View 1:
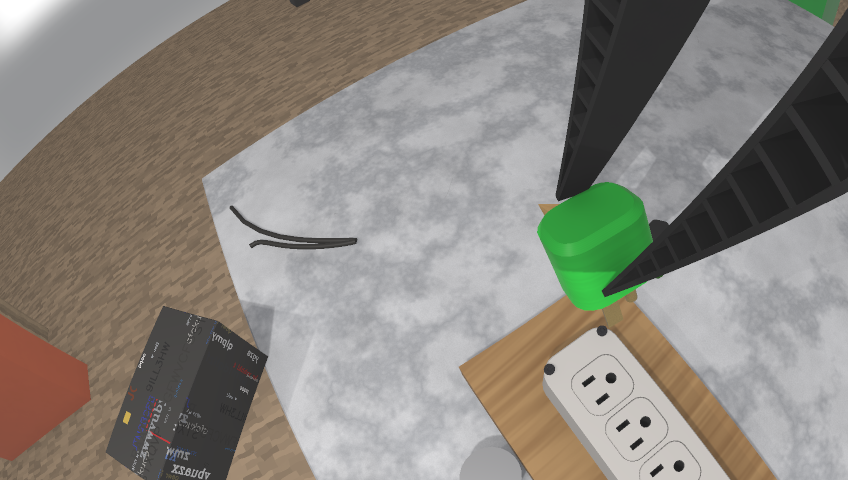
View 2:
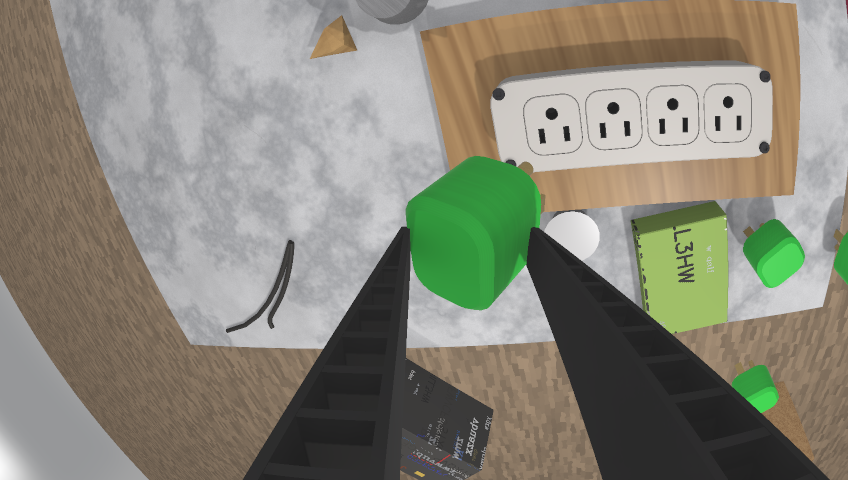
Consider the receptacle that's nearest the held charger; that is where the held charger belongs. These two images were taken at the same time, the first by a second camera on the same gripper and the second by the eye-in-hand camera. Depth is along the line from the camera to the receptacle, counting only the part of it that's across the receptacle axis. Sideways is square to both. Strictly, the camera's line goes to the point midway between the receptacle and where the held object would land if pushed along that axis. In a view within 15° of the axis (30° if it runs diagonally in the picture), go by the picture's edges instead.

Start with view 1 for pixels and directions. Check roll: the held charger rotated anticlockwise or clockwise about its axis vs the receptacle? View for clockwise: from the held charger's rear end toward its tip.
Clockwise

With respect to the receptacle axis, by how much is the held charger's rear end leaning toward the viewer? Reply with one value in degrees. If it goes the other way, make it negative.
-6.2

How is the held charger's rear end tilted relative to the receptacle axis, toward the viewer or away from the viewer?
Away

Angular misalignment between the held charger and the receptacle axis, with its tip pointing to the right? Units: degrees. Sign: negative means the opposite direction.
26.9

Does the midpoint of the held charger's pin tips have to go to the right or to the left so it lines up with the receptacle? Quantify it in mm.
9.7 mm right

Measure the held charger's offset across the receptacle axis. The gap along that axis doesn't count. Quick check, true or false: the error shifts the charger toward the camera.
False

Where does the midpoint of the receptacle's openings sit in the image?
(602, 384)

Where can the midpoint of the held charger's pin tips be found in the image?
(619, 306)

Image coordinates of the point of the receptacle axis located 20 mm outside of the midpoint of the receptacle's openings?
(609, 374)

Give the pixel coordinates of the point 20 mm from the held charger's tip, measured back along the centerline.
(607, 269)

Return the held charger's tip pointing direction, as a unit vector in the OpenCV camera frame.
[0.49, 0.73, 0.47]

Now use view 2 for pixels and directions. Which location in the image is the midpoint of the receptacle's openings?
(553, 125)

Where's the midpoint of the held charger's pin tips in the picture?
(527, 183)

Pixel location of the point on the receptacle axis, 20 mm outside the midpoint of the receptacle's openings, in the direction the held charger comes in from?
(554, 134)

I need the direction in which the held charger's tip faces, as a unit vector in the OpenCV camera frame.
[0.63, -0.54, 0.55]

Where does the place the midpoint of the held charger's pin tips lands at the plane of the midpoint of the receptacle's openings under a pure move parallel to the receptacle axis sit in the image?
(532, 127)

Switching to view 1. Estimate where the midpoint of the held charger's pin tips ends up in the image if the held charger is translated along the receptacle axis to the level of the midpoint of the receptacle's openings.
(591, 369)
